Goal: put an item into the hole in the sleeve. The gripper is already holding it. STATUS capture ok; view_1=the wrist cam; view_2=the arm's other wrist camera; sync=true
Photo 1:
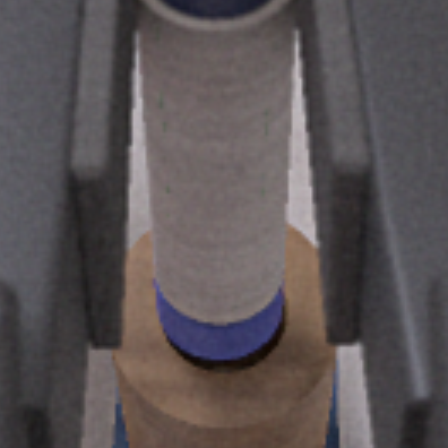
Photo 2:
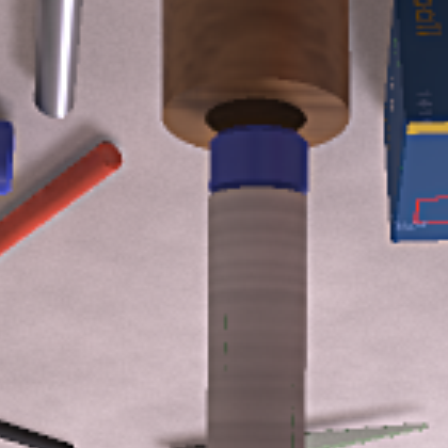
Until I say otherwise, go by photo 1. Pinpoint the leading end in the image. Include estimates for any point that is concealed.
x=219, y=306

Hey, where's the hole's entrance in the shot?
x=223, y=310

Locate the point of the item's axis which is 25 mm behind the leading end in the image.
x=218, y=180

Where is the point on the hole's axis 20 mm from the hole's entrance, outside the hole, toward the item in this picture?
x=221, y=234

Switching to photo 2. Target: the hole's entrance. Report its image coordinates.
x=255, y=119

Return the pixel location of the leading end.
x=258, y=137

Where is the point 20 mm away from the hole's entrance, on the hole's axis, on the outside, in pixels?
x=255, y=253

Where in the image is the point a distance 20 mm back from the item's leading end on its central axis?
x=257, y=275

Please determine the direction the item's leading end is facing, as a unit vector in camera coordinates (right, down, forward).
[0.01, -1.00, -0.02]

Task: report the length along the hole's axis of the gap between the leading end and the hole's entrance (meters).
0.0030 m

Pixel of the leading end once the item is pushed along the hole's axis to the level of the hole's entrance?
x=258, y=117

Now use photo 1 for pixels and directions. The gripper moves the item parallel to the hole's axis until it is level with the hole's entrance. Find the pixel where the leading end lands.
x=219, y=316

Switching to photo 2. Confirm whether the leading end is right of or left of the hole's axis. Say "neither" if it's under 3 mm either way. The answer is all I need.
neither

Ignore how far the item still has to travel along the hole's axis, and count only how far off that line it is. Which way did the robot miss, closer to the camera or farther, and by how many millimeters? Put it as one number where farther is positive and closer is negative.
-0.7 mm

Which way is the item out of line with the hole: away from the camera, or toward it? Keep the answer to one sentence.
It is out of line toward the camera.

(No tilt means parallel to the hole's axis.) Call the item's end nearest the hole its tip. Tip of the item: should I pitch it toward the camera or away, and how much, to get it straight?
Away, 7°

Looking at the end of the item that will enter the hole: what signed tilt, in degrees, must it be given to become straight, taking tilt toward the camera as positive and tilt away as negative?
-7°
